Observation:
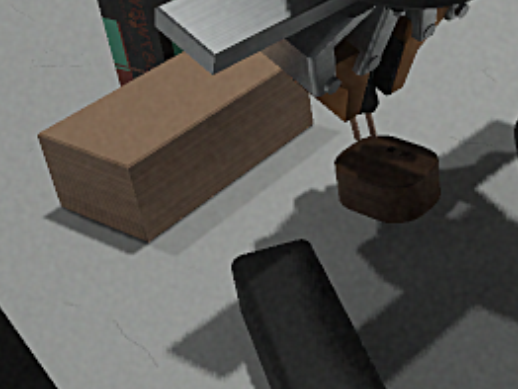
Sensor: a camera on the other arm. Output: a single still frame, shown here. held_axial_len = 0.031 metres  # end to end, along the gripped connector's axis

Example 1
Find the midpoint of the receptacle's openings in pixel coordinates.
[397, 151]
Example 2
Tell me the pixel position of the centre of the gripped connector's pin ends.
[366, 138]
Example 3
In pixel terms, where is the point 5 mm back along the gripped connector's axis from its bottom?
[362, 122]
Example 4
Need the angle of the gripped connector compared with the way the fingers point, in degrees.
33
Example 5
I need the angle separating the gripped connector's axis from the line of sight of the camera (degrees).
67
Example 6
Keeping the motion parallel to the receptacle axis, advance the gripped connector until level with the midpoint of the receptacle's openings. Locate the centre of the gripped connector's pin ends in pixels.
[367, 147]
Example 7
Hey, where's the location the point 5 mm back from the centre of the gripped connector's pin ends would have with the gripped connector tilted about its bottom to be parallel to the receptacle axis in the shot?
[364, 123]
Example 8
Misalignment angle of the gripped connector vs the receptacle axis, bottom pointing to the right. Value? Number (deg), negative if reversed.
+8
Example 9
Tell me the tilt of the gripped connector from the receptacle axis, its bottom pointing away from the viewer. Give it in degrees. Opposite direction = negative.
-7
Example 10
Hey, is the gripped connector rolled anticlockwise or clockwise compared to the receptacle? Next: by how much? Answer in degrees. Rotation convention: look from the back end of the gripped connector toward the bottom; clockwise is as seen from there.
Can't tell exactly from this view: somewhere between 4° clockwise and 35° anticlockwise. A closer look or another angle would help.
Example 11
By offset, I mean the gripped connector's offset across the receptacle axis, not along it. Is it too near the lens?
No
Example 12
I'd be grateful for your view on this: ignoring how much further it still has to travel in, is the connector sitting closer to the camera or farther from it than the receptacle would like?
farther
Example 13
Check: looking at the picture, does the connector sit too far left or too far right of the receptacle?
Too far left
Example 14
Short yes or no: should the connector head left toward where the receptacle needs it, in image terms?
No
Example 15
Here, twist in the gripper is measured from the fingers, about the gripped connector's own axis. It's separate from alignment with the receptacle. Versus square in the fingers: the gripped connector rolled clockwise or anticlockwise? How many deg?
Can't tell exactly from this view: probably between 0° and 39° anticlockwise. I'd look again from closer, or from another side.
